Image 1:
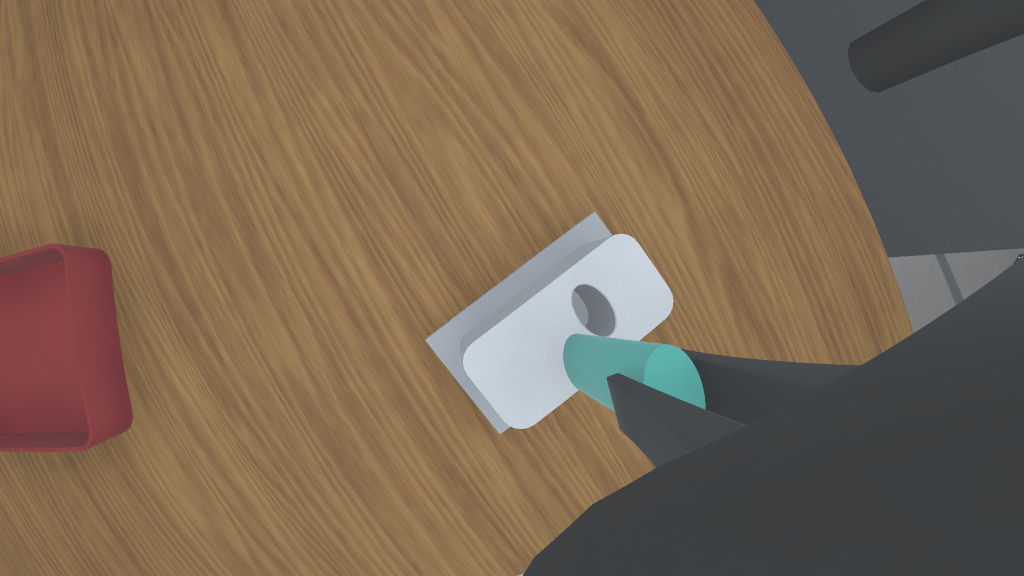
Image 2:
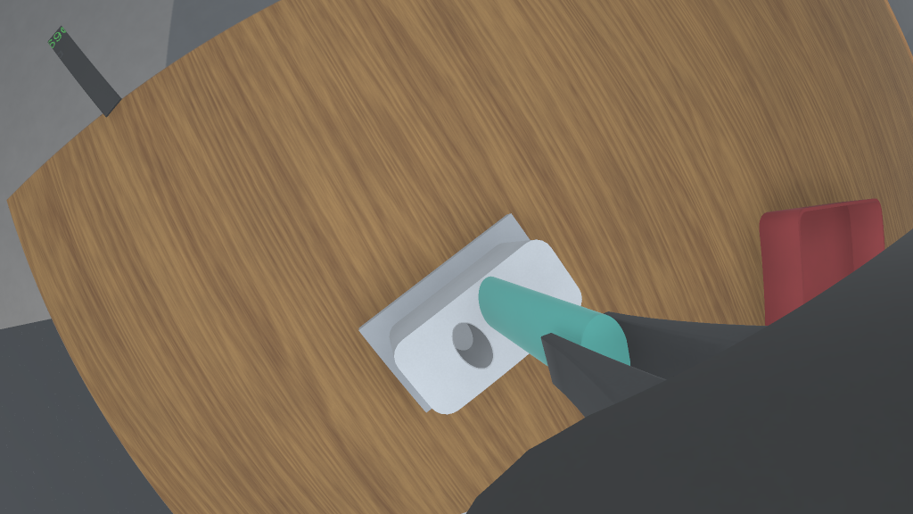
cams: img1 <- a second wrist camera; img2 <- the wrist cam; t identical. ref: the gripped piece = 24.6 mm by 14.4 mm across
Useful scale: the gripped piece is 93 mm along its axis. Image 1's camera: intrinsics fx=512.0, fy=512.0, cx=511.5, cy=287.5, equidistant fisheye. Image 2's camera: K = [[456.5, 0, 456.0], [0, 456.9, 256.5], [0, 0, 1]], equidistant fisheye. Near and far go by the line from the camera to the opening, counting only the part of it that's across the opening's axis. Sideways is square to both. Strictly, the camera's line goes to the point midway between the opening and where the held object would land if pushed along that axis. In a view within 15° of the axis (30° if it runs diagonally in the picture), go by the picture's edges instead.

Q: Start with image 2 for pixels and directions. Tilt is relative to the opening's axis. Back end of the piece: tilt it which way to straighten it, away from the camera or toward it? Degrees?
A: Toward the camera, 4°
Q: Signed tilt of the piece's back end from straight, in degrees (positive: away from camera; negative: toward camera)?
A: +4°
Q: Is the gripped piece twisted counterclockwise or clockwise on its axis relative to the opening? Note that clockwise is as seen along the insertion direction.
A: Clockwise
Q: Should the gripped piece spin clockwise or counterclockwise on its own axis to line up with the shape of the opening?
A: Counterclockwise
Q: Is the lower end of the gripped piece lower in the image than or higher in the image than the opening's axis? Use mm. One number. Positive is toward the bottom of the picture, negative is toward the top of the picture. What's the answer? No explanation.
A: -21.4
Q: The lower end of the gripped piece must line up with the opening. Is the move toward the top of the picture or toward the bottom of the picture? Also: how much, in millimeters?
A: 21.4 mm down
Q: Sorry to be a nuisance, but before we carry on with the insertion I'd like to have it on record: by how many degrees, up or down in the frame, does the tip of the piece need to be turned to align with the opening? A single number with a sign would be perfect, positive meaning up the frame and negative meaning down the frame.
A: -2°
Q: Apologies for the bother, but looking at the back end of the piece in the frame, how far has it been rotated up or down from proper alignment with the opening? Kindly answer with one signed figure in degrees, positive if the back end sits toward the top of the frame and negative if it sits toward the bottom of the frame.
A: -2°
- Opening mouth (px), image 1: (594, 310)
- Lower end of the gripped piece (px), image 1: (582, 363)
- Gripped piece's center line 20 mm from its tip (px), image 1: (594, 368)
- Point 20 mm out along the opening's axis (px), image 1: (609, 313)
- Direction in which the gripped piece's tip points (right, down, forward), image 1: [-0.09, 0.06, 0.99]
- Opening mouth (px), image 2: (473, 346)
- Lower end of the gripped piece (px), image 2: (495, 303)
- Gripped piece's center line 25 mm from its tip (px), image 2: (514, 313)
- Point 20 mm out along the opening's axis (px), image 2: (484, 355)
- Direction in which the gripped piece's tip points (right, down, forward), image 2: [-0.22, -0.06, 0.97]
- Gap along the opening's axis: 9.1 mm
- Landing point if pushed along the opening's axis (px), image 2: (489, 301)
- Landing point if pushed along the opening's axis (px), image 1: (576, 360)
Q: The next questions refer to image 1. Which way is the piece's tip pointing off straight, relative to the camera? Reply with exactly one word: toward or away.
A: away
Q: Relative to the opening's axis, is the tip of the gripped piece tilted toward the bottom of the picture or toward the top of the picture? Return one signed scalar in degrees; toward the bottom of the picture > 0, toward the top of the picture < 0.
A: 2
